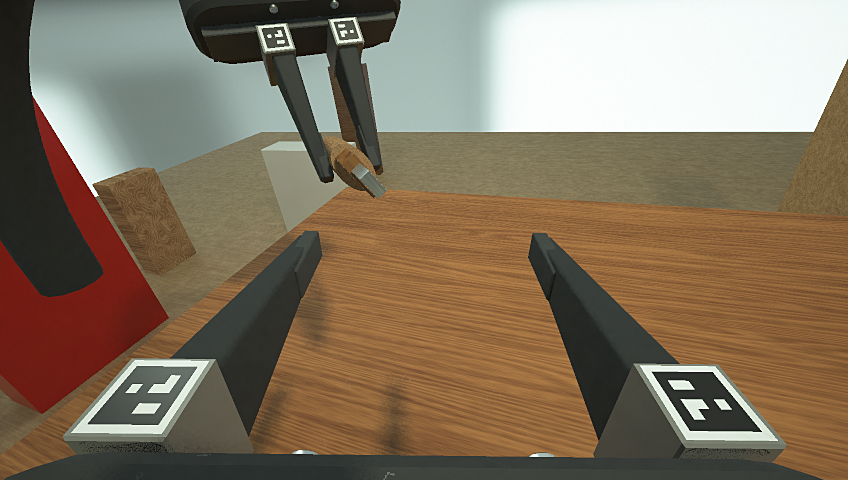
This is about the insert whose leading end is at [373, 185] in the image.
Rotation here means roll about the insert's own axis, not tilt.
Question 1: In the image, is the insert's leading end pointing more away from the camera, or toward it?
toward
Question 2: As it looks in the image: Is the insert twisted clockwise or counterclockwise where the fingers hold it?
counterclockwise
